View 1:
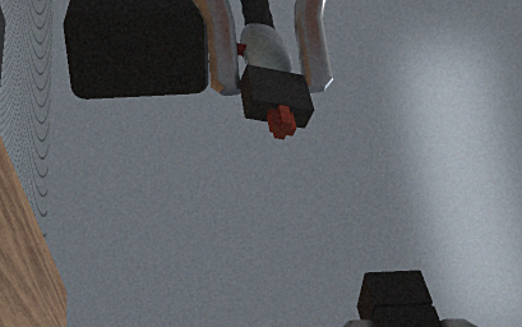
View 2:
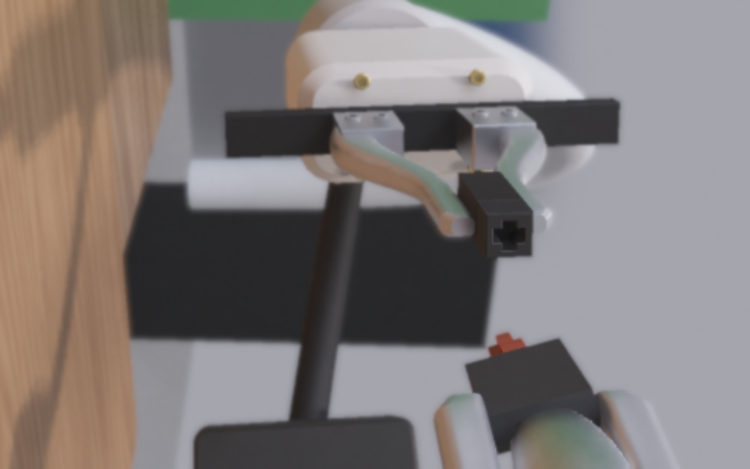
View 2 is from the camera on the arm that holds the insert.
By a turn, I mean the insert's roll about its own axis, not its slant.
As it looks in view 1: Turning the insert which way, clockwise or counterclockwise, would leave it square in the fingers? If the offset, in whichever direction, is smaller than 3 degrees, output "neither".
Counterclockwise
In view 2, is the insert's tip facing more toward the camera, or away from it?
Away
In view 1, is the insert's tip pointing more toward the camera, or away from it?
Toward
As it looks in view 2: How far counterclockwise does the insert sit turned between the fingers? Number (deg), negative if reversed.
16
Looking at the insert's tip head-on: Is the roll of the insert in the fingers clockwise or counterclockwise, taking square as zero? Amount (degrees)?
Clockwise, 16 degrees
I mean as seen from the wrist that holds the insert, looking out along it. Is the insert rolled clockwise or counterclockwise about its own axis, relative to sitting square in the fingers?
Counterclockwise
